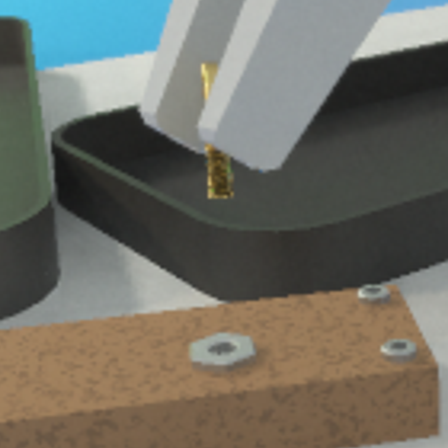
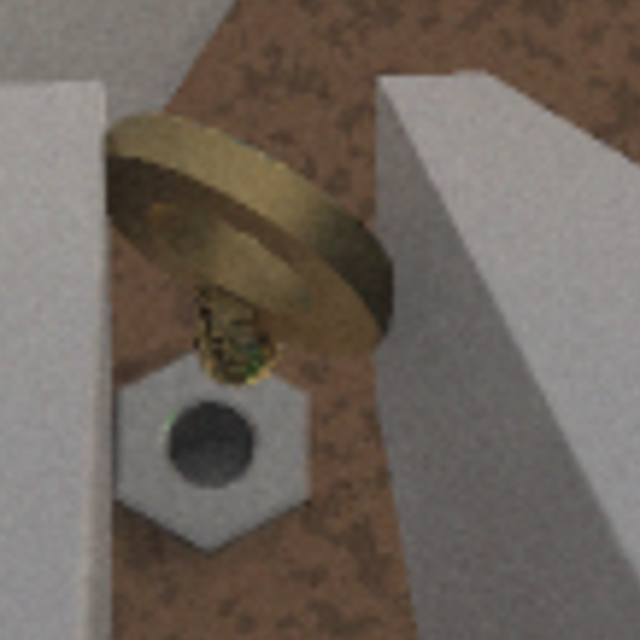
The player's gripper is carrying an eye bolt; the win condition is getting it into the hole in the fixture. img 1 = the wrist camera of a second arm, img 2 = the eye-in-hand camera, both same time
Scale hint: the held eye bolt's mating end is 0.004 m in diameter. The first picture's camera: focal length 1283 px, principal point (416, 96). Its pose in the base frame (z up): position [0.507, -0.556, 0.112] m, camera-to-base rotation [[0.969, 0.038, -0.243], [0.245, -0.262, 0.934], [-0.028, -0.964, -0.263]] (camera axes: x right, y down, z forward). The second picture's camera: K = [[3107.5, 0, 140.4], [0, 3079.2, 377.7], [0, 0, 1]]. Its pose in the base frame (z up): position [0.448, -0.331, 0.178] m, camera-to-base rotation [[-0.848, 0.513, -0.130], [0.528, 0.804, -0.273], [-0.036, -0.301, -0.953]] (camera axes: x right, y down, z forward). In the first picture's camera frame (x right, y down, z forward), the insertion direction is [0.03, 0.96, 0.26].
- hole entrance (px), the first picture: (222, 346)
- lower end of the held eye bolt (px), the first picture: (221, 195)
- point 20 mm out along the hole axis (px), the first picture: (214, 236)
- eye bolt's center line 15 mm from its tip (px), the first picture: (213, 108)
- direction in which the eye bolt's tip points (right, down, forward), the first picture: [0.05, 0.97, 0.24]
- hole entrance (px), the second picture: (210, 441)
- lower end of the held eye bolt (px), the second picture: (237, 349)
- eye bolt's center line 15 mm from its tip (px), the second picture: (244, 238)
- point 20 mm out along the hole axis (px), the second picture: (204, 326)
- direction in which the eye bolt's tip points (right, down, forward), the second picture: [0.01, 0.30, 0.95]
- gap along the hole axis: 25.9 mm
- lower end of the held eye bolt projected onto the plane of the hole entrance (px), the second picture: (240, 495)
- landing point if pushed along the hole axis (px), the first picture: (231, 338)
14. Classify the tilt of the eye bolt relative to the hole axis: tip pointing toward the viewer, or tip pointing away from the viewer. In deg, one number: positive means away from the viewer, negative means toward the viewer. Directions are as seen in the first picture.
-1
